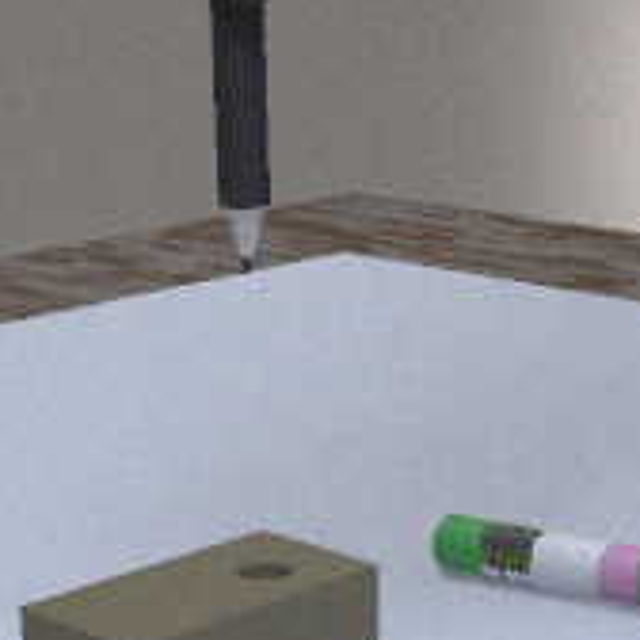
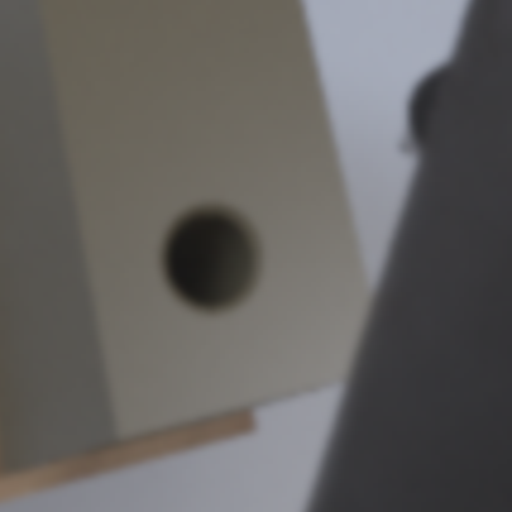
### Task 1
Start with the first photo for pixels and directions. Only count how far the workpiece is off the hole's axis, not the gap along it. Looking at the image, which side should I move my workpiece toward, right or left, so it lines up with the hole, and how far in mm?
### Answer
Right, 1.1 mm
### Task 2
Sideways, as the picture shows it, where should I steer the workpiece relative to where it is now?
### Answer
Further right
